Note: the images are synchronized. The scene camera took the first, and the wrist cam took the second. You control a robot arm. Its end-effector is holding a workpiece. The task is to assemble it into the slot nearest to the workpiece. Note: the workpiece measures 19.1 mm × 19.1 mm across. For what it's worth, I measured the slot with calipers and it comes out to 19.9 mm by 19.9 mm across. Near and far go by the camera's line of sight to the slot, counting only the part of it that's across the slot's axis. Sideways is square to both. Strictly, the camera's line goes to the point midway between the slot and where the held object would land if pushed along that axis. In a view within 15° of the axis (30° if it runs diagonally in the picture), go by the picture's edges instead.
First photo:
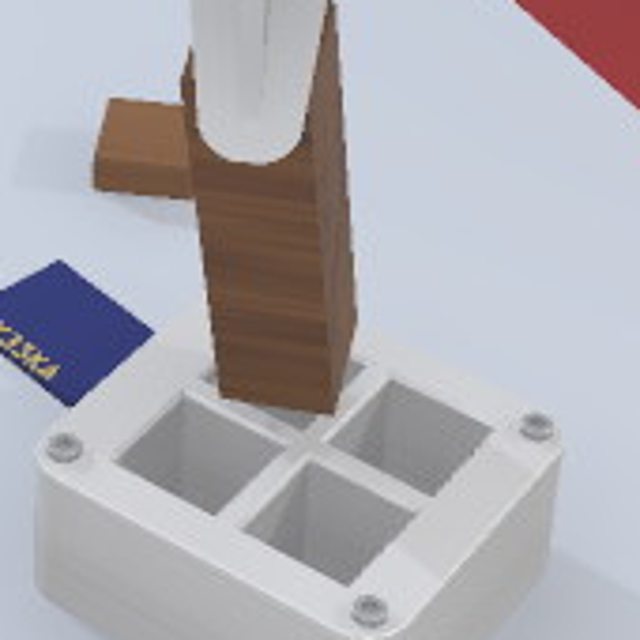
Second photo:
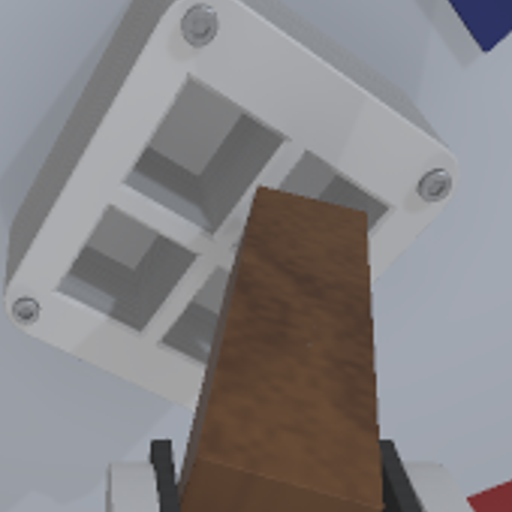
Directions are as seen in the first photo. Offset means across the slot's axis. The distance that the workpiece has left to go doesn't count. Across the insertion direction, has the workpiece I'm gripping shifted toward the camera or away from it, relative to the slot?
It has shifted toward the camera.

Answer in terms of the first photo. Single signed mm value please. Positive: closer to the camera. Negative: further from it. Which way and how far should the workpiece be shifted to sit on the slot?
-4.4

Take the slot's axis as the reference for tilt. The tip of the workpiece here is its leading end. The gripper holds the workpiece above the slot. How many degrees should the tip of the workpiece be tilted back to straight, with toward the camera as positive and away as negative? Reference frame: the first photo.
+15°

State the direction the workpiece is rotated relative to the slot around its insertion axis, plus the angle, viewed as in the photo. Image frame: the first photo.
counterclockwise, 21°

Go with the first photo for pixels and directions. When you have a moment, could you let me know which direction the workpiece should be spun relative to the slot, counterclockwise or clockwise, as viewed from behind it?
Clockwise

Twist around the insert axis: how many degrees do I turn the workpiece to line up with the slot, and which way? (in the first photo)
21°, clockwise

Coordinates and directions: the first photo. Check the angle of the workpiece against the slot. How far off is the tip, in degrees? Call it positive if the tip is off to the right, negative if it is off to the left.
+6°

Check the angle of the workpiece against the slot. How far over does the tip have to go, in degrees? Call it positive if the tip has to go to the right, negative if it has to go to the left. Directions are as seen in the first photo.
-6°

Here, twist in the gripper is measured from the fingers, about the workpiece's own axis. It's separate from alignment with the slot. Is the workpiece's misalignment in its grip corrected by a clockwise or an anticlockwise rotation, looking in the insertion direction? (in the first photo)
Anticlockwise

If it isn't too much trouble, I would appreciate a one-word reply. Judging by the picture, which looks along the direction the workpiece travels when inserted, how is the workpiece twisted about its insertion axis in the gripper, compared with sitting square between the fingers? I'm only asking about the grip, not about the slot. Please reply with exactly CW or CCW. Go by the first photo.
CW
